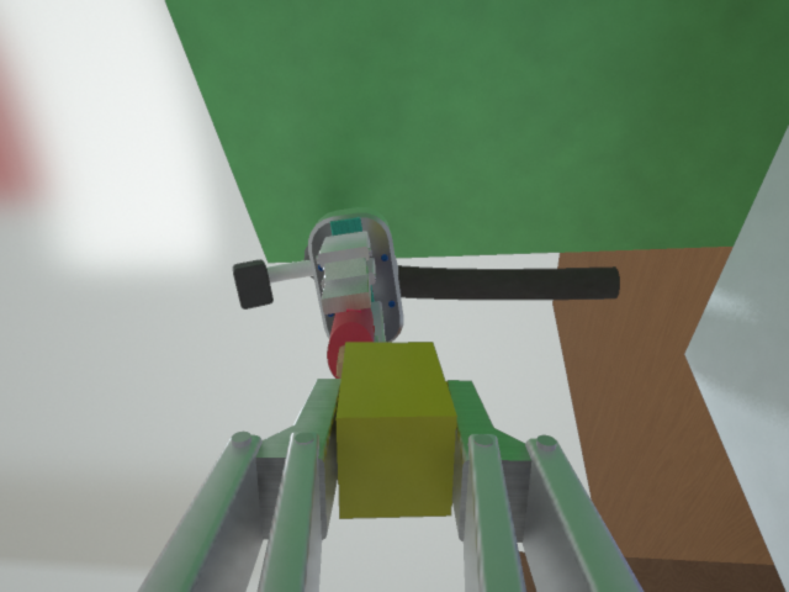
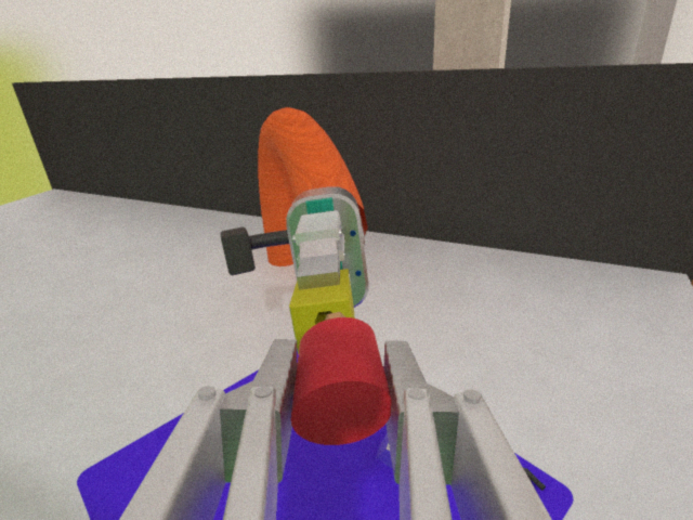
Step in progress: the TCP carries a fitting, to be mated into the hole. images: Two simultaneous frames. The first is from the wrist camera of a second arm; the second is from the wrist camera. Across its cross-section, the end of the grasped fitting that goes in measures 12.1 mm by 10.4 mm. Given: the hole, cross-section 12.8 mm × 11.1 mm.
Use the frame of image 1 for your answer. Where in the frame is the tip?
(348, 370)
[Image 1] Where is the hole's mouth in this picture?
(376, 386)
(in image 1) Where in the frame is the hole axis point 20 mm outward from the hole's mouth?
(375, 363)
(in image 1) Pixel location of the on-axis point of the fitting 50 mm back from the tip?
(352, 332)
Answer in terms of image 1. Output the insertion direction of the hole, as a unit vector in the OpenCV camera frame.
[0.05, 0.30, -0.95]
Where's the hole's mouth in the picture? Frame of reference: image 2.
(326, 321)
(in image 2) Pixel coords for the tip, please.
(336, 323)
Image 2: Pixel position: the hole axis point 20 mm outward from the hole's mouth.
(324, 338)
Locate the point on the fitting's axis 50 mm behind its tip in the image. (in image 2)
(340, 385)
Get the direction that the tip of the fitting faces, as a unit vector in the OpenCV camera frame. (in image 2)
[-0.05, -0.28, 0.96]
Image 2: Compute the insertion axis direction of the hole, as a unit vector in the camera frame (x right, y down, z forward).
[-0.01, -0.28, 0.96]
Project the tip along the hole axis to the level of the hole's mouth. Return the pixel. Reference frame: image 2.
(337, 299)
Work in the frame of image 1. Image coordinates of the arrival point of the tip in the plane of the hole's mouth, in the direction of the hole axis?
(345, 405)
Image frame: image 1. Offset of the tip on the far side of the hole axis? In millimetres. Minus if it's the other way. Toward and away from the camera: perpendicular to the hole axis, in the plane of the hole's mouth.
7.9
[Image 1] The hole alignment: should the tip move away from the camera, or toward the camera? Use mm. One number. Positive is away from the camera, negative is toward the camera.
-7.9
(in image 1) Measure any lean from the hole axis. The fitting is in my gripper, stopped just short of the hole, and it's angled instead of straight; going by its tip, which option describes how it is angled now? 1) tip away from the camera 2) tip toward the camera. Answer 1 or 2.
2
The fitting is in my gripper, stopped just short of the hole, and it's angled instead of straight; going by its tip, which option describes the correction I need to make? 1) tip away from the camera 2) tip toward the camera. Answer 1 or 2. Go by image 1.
1
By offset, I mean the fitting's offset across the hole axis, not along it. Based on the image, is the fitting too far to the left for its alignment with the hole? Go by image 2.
No
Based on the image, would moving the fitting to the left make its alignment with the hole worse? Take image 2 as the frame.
No
